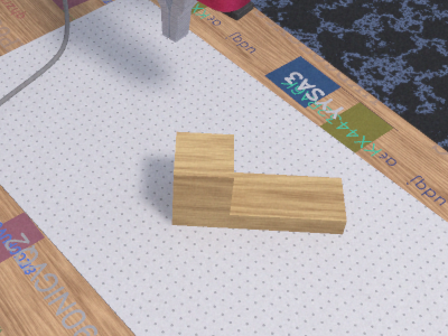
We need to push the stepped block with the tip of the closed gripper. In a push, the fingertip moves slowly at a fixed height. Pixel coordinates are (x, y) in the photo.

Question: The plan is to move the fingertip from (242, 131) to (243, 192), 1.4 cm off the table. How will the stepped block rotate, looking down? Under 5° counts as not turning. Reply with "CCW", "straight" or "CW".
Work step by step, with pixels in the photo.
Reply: In the photo, it goes mostly down.
The center of mass is at (233, 188). Projected to the push's height, it's at (232, 195).
The push's line passes right of the center of mass.
Pushing down, right of the center of mass, turns it clockwise.
Answer: CW
